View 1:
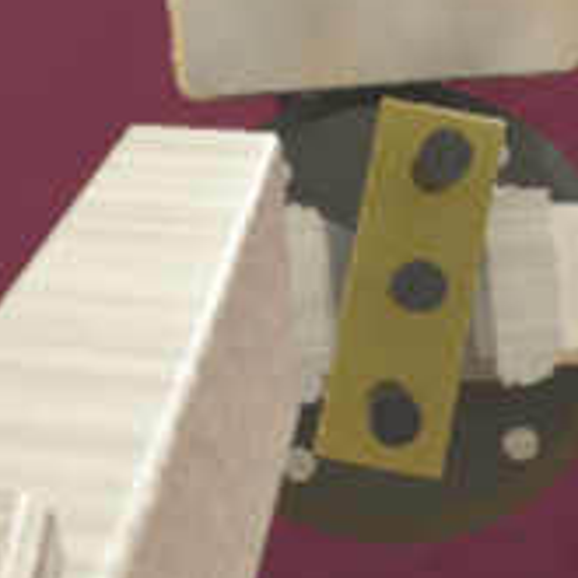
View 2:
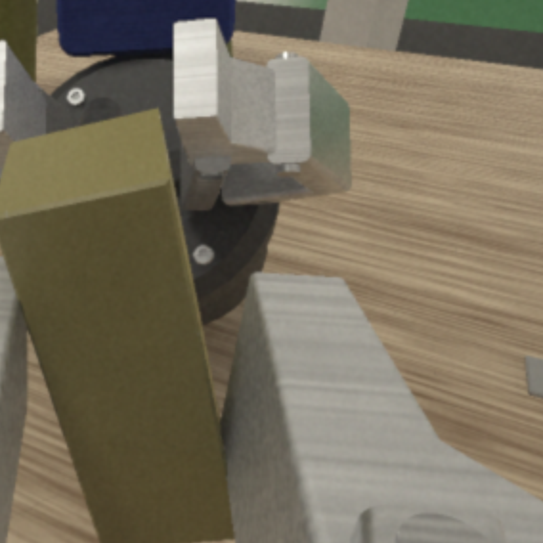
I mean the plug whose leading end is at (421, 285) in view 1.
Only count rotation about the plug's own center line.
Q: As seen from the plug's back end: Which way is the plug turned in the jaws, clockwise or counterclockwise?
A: counterclockwise
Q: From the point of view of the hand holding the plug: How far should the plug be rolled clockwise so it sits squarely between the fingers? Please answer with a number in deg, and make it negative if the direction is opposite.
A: 16
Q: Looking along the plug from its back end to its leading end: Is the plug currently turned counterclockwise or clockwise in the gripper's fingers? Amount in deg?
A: counterclockwise, 16°
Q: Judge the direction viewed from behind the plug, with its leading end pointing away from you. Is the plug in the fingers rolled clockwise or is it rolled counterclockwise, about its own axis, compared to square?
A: counterclockwise
